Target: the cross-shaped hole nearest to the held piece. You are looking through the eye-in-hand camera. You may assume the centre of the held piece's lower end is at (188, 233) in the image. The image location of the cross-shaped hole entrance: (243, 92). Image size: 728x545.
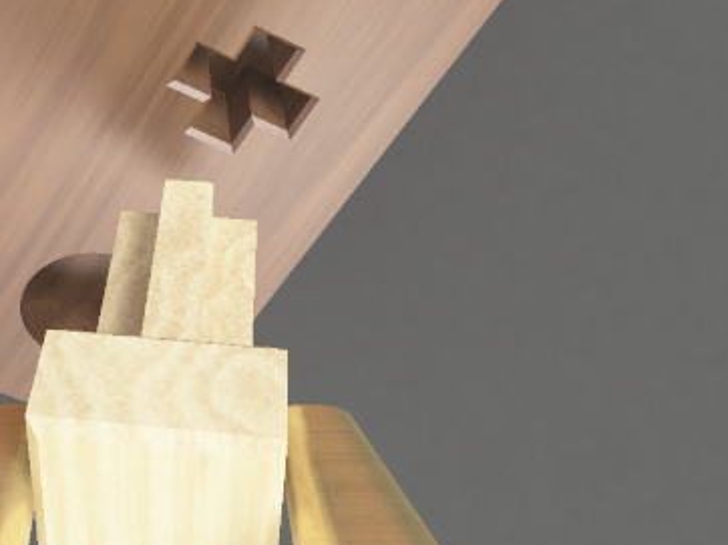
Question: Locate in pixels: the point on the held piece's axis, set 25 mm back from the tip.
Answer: (160, 467)

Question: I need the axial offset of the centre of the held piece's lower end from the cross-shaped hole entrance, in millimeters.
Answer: 10.1 mm

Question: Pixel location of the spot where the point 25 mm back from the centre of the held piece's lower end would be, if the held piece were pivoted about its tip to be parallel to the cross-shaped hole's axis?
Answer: (196, 459)

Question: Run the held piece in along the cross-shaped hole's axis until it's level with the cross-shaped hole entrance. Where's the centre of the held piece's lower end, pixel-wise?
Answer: (186, 167)

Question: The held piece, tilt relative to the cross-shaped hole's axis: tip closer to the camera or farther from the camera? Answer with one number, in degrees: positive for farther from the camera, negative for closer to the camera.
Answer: -2

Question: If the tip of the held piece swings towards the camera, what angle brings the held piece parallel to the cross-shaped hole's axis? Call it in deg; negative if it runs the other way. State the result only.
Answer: -2

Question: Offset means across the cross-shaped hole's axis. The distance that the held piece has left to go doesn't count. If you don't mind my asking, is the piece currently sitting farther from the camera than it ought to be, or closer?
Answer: farther

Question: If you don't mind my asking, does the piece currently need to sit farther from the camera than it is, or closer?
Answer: closer

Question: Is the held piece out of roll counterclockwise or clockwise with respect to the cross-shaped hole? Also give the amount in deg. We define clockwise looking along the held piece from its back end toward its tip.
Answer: counterclockwise, 28°

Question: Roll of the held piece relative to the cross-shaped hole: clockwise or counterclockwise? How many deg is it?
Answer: counterclockwise, 28°

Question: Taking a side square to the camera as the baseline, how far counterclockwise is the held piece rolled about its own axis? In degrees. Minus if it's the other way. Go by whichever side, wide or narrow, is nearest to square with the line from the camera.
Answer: 5

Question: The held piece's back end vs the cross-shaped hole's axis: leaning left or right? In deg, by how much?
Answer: left, 6°

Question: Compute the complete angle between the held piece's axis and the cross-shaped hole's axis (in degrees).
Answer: 7°
